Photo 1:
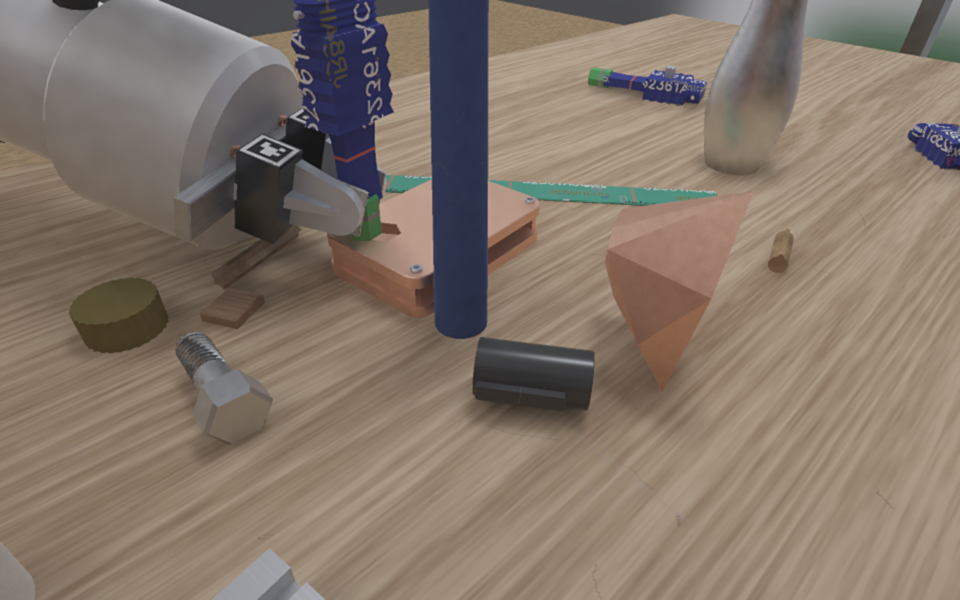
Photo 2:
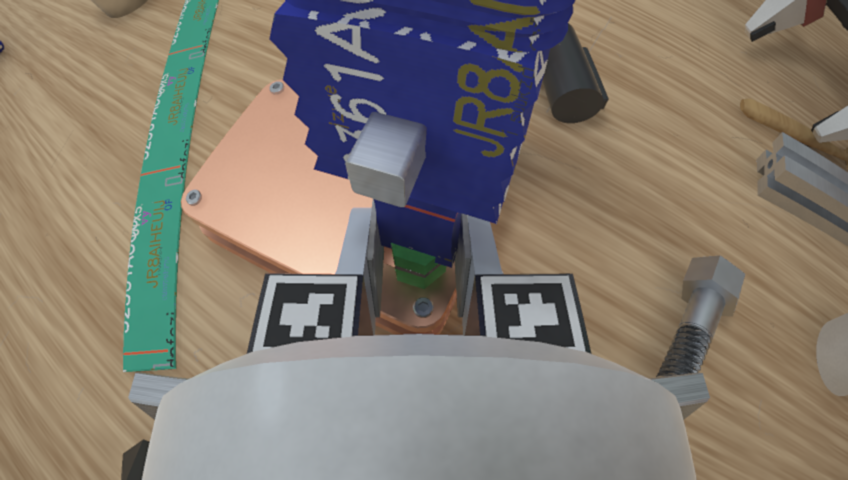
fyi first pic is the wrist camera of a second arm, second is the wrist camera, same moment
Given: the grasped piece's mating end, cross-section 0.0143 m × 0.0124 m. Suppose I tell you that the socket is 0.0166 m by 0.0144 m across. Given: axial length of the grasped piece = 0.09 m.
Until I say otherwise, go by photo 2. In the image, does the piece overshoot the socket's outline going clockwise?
No.
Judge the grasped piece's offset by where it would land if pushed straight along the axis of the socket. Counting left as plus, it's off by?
-3.4 mm
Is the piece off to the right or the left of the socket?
It's off to the right.
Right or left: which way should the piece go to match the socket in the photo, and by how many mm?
Left, 3.4 mm
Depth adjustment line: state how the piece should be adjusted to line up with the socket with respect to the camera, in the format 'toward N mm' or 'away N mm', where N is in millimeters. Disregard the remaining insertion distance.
away 6.2 mm
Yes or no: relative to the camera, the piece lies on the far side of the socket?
No
